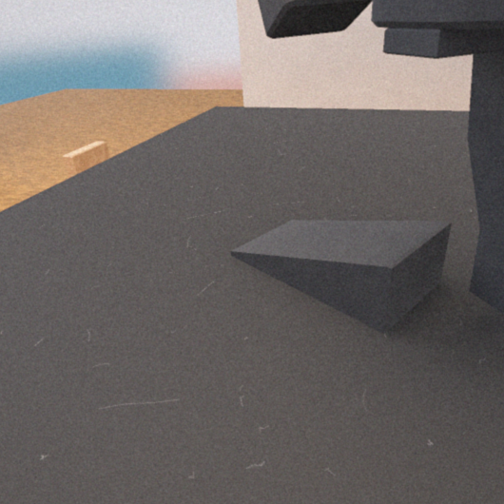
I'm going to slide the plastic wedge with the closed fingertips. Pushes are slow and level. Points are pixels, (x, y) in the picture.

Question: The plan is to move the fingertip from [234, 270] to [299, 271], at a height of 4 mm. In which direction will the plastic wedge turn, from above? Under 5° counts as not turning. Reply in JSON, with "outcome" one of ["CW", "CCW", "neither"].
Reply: {"outcome": "CW"}
